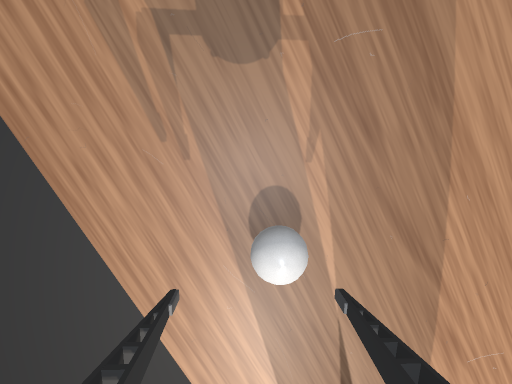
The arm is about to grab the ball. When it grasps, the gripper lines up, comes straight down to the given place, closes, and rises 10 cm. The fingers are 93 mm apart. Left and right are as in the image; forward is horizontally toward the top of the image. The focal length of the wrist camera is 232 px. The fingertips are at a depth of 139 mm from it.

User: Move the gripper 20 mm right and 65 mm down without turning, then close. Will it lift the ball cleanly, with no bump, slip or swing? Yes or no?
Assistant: Yes

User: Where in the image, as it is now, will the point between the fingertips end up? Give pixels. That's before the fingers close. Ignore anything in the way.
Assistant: [276, 248]

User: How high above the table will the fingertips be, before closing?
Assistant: 16 mm
